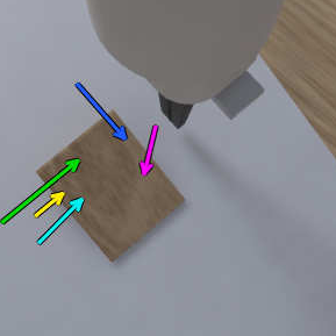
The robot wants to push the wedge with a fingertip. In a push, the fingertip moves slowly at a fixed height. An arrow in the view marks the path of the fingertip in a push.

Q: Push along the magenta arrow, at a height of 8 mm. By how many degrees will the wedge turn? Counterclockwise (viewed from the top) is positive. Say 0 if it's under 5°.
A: -13

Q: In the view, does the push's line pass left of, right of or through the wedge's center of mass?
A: Right of it

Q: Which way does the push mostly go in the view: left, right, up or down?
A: down
